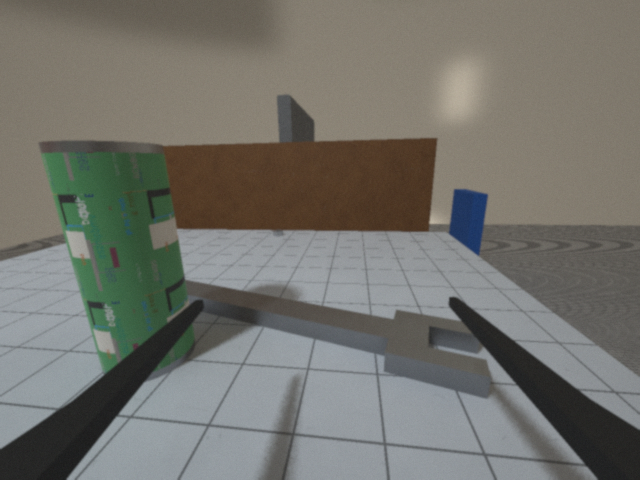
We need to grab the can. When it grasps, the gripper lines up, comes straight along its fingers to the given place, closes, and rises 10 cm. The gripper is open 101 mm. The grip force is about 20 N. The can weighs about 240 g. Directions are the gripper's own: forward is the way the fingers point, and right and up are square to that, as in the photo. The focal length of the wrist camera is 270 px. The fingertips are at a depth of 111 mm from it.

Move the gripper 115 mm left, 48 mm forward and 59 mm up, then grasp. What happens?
It's held firmly, and lifts cleanly.

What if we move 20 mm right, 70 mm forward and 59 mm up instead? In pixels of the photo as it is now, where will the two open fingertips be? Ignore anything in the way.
(272, 157) and (441, 154)

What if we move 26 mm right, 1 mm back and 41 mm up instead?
(258, 204) and (536, 200)

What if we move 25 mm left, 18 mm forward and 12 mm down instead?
(172, 307) and (378, 304)

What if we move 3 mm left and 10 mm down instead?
(199, 324) and (439, 321)

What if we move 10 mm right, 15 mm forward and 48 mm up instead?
(228, 183) and (470, 178)

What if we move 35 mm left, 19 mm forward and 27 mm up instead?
(138, 231) and (359, 227)

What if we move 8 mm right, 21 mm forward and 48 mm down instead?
(246, 363) and (436, 362)
